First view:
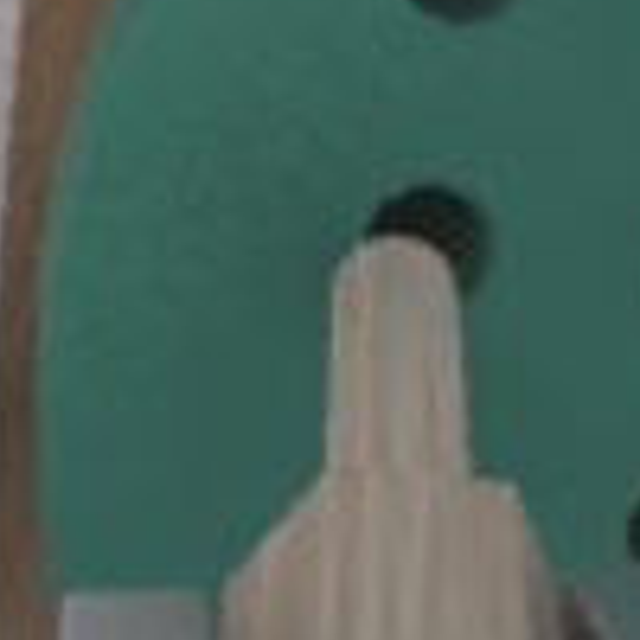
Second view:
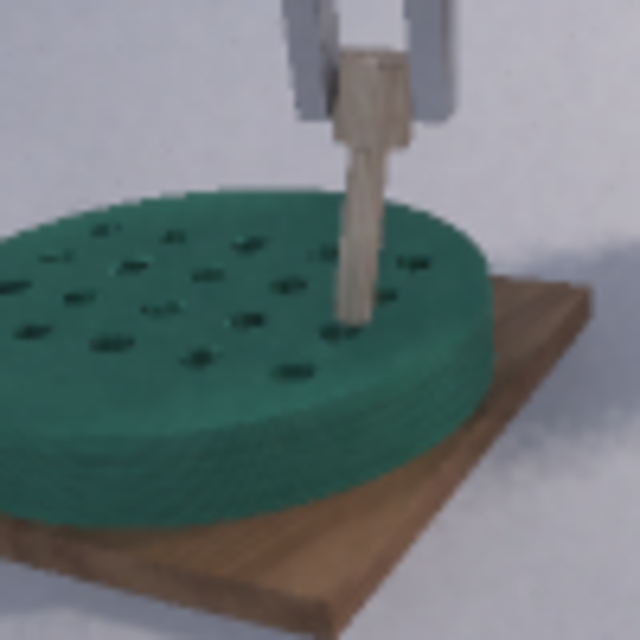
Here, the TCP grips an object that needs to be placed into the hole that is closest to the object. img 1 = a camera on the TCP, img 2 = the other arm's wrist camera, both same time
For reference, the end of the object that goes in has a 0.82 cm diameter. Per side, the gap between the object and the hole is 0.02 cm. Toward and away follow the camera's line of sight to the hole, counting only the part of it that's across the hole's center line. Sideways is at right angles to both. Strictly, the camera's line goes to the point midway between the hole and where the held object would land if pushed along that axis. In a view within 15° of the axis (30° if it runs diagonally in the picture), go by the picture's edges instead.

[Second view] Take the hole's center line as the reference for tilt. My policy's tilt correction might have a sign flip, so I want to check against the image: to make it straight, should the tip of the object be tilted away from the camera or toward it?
The tip should be tilted away from the camera.
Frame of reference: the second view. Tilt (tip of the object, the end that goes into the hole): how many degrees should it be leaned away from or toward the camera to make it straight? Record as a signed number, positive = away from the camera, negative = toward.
2°
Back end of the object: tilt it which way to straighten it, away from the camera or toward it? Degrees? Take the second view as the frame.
Toward the camera, 2°
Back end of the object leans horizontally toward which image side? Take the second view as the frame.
Right
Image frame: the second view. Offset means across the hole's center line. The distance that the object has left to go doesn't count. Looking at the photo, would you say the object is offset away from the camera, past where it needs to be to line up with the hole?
Yes
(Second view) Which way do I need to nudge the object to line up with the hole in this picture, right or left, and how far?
Left, 3.2 mm
